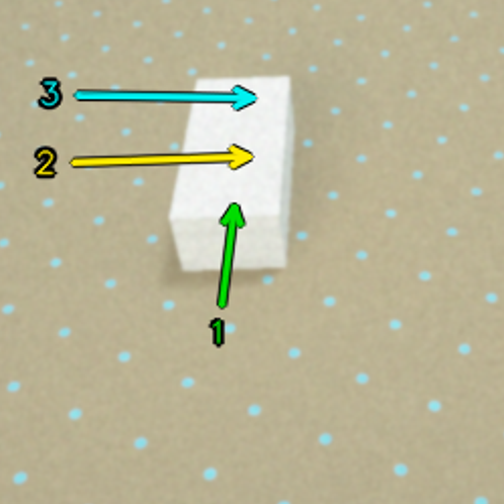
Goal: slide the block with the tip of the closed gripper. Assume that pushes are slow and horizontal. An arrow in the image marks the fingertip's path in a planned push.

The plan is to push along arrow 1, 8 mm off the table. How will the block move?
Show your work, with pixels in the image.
The push goes from (221, 304) to (234, 207).
In the image, it goes mostly up.
The center of mass is at (239, 168).
The push's line passes through the center of mass.
Pushing up, through the center of mass, slides it with almost no turn.
Answer: It slides along with almost no turn.
